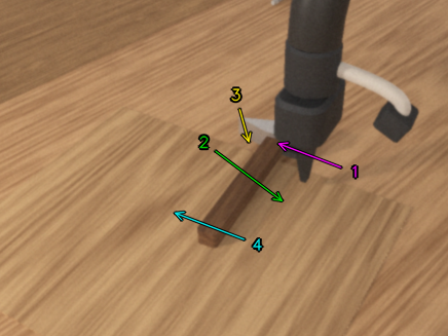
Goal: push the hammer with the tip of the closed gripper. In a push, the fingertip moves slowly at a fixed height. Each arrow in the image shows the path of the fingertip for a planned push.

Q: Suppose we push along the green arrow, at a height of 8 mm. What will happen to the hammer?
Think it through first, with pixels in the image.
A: The push goes from [215, 151] to [281, 200].
In the image, it goes mostly right.
The center of mass is at [278, 142].
The push's line passes below the center of mass.
Pushing right, below the center of mass, turns it counterclockwise.
Answer: It slides, and turns counterclockwise by about 35° (seen from above).
